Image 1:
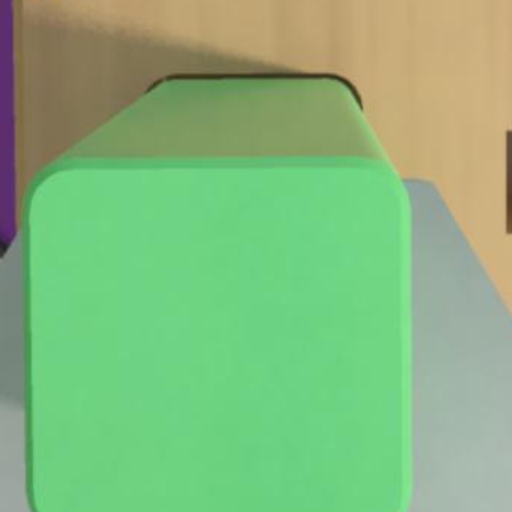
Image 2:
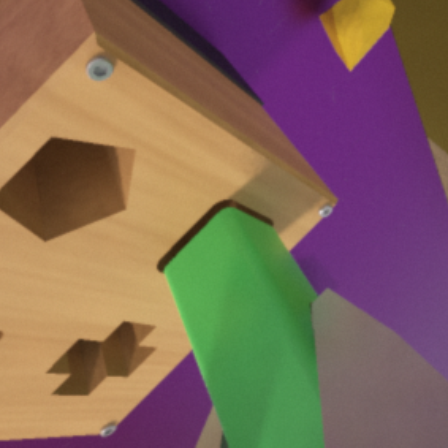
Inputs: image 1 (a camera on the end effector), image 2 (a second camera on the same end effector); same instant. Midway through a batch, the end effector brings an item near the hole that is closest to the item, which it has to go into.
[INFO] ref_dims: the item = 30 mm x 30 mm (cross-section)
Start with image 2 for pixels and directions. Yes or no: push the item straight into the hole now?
Yes. It's lined up and straight, so guide it straight in.

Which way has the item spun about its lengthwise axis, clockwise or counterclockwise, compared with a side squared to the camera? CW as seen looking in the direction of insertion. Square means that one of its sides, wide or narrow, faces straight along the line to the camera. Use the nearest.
Counterclockwise
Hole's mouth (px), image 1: (252, 184)
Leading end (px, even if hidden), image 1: (251, 182)
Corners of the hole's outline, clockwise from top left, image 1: (139, 74), (362, 72), (364, 294), (142, 295)
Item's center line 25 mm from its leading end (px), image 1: (245, 211)
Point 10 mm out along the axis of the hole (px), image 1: (250, 195)
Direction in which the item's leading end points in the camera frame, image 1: [0.01, -0.03, 1.00]
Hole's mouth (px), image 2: (218, 244)
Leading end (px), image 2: (221, 248)
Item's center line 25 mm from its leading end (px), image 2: (255, 314)
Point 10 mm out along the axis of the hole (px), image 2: (231, 269)
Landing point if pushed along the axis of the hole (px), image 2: (220, 245)
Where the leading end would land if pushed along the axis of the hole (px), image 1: (252, 180)
